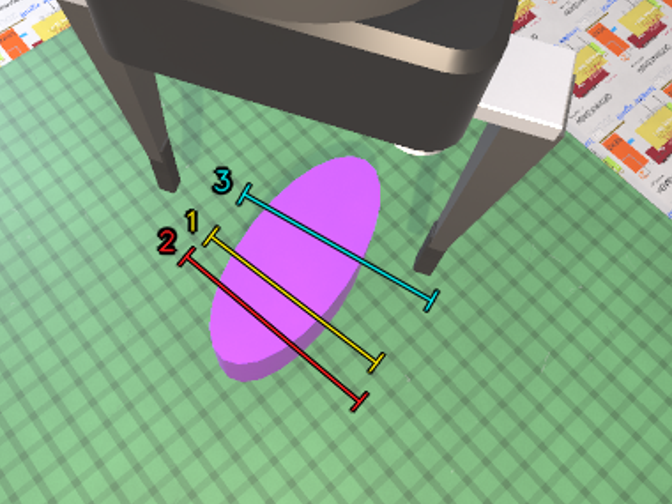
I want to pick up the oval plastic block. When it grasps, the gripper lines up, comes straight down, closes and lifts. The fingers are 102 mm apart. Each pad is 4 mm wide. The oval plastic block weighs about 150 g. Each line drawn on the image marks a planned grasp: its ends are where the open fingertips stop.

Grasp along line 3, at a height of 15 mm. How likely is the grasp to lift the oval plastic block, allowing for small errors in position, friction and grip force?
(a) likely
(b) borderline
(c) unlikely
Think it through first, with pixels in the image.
Open fingertips: (243, 194) and (431, 300)
Way in: clear.
The fingers overlap it by 24 mm from their tips.
Width at the pads: 45 mm
Once gripped, the pads press on it about 10° from head-on.
Weight: about 150 g
Center of mass: (297, 267), 20 mm horizontally from the middle of where it's gripped
The pads can hold that.
Answer: a
